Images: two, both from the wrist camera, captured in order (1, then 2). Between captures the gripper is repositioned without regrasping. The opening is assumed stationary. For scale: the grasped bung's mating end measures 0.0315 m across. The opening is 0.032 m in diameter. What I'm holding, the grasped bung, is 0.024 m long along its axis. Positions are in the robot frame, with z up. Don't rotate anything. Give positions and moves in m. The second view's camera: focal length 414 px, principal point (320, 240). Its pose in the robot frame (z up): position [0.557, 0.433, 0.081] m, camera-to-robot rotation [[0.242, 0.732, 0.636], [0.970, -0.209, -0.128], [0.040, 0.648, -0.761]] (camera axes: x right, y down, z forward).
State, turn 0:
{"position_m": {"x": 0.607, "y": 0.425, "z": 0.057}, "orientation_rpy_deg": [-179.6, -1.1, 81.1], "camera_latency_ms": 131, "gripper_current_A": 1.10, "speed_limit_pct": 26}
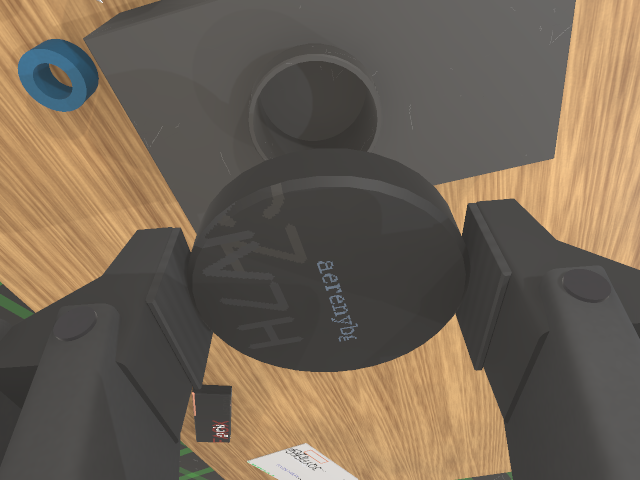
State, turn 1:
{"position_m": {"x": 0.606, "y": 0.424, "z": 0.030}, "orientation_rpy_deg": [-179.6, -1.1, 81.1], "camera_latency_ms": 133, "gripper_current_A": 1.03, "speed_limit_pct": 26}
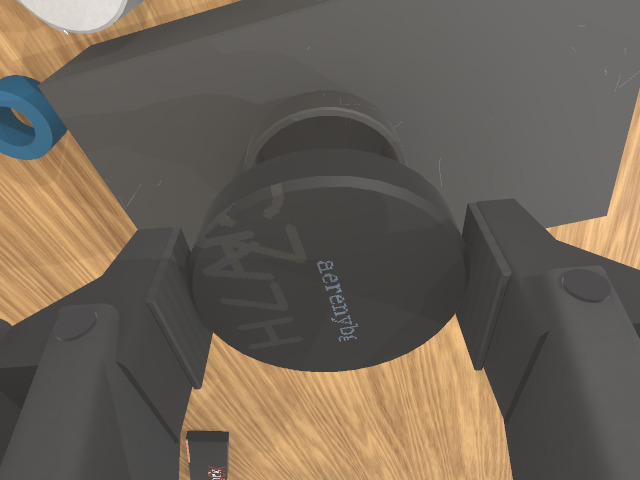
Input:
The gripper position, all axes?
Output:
{"x": 0.606, "y": 0.424, "z": 0.030}

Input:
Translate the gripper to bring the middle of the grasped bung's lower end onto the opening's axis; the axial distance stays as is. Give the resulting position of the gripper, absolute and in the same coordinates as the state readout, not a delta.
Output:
{"x": 0.605, "y": 0.425, "z": 0.030}

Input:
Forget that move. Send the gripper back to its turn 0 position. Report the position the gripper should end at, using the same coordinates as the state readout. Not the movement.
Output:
{"x": 0.607, "y": 0.425, "z": 0.057}
